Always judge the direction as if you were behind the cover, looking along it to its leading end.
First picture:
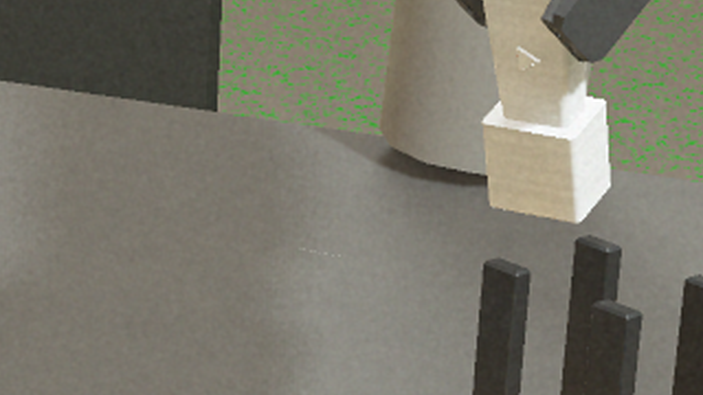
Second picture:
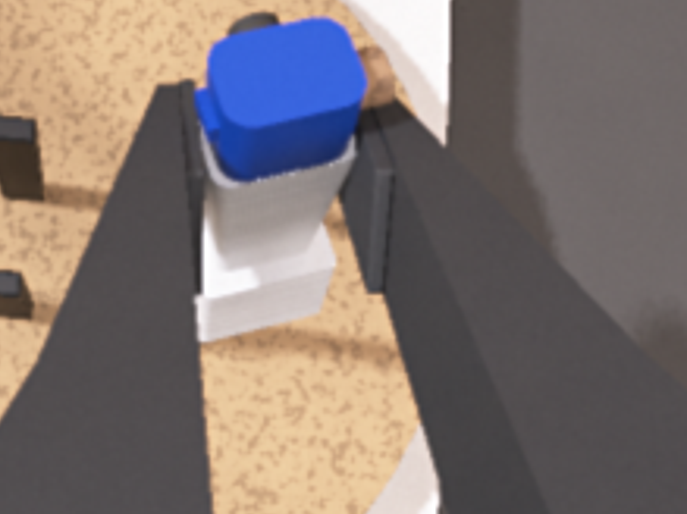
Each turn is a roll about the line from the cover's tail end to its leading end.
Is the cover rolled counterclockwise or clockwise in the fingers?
Counterclockwise
